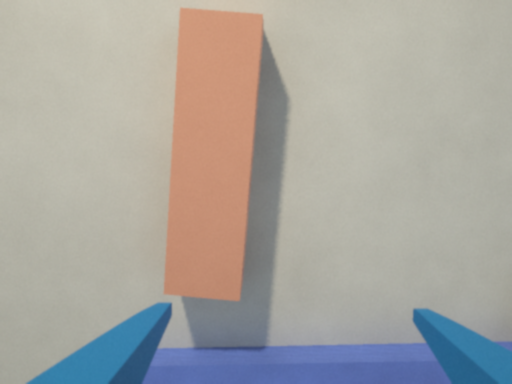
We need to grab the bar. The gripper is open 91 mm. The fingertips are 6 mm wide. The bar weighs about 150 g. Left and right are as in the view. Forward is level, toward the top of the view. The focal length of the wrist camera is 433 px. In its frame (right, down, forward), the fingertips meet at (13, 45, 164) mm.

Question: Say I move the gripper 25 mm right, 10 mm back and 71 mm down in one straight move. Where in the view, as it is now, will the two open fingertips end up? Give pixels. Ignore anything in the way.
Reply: (246, 273) and (414, 277)

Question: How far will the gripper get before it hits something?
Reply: About 64 mm

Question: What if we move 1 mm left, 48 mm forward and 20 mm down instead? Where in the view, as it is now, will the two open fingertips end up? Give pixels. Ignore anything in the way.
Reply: (177, 178) and (399, 182)

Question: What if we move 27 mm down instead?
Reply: (185, 284) and (392, 289)

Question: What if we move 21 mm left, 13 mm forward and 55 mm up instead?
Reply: (42, 342) and (404, 352)

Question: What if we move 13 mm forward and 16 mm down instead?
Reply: (179, 262) and (401, 267)

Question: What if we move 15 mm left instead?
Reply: (134, 308) and (373, 313)

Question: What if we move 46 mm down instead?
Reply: (192, 271) and (381, 275)

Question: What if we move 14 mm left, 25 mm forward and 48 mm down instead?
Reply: (163, 219) and (352, 222)

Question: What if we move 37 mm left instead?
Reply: (76, 307) and (314, 313)
